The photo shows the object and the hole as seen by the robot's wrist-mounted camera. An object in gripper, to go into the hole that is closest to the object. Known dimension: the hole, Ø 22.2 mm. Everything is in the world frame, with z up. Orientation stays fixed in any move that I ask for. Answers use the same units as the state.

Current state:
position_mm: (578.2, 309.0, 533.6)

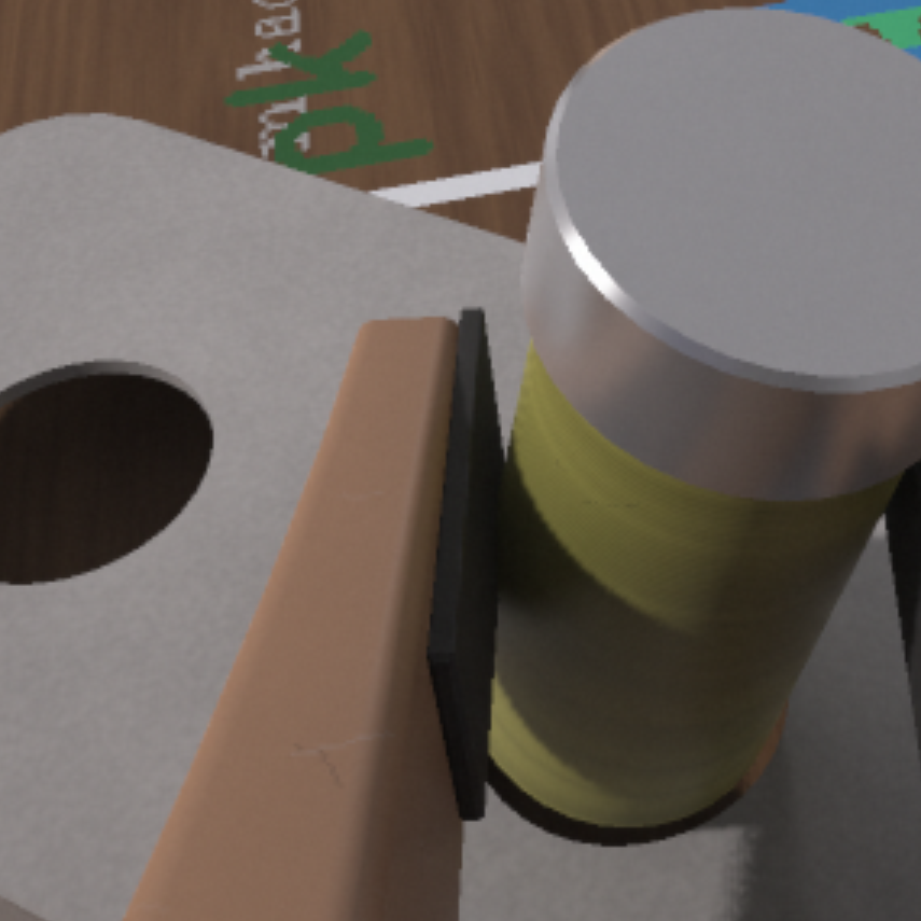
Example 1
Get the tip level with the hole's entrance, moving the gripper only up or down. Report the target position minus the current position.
(0.0, 0.0, -2.9)
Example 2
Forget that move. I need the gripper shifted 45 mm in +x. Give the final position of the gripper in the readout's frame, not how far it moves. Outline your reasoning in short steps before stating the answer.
Now at (578.2, 309.0, 533.6)
Move by (45.0, 0.0, 0.0)
x: 578.2 + 45.0 = 623.2
y: 309.0 + 0.0 = 309.0
z: 533.6 + 0.0 = 533.6
So: (623.2, 309.0, 533.6)
